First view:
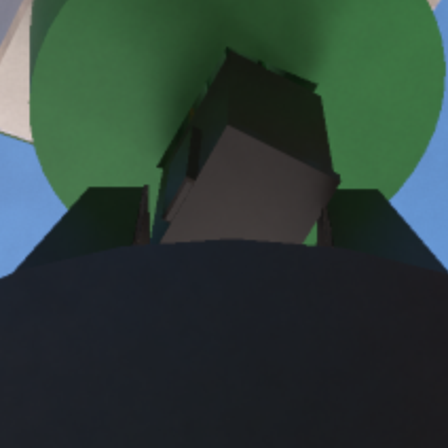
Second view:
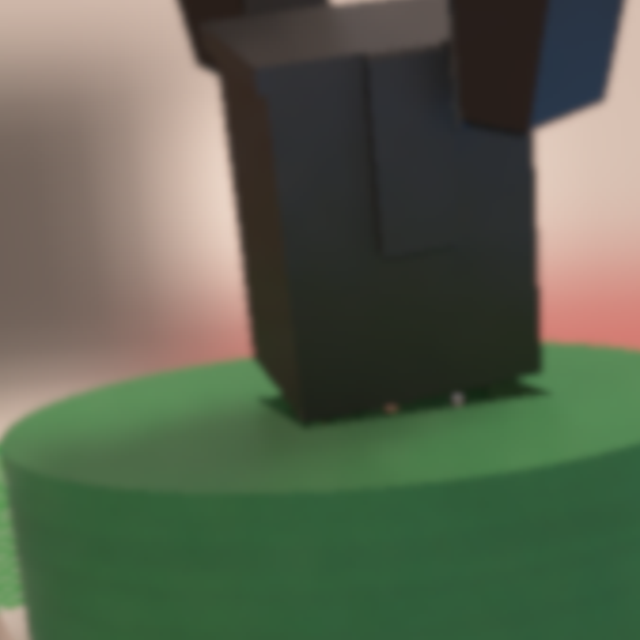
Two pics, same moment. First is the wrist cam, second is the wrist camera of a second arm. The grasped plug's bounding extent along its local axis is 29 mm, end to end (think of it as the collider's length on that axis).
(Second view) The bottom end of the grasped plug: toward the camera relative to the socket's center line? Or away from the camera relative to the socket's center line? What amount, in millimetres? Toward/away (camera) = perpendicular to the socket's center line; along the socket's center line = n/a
0.1 mm toward

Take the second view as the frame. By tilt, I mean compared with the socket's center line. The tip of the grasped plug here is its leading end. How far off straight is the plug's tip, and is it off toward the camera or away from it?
14°, away from the camera

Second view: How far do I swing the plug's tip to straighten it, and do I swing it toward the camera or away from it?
14°, toward the camera

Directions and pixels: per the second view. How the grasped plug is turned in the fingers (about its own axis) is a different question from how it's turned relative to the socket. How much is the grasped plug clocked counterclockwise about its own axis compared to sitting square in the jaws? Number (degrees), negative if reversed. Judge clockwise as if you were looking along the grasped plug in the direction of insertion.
-28

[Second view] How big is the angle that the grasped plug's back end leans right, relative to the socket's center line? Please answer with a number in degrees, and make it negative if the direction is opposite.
0

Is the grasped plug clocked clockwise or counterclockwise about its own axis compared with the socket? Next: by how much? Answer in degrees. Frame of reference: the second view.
0°

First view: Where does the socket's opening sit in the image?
[236, 125]

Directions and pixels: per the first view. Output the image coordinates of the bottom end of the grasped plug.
[240, 133]

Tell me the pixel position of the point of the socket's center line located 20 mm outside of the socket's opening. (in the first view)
[261, 209]

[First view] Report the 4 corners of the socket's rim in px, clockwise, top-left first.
[226, 46], [318, 84], [246, 199], [156, 167]

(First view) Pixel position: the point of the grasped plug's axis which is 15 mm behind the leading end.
[239, 179]

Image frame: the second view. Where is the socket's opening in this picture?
[401, 396]

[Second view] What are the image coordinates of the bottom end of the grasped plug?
[395, 368]

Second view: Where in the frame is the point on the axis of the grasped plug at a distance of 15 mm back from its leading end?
[382, 198]

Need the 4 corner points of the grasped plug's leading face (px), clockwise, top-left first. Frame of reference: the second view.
[252, 361], [477, 316], [543, 375], [303, 427]

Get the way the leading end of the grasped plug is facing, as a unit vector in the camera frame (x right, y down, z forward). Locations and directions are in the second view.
[0.04, 0.85, 0.52]

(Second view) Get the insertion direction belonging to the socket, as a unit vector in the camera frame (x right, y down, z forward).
[0.06, 0.95, 0.30]

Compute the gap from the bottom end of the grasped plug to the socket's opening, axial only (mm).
2.5

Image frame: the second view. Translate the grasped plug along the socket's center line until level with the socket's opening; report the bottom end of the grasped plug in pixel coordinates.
[398, 396]

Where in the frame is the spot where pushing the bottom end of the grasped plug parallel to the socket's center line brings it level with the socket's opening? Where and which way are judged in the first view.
[238, 124]

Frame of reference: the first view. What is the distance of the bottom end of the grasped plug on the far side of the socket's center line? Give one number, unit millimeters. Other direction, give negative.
-0.2
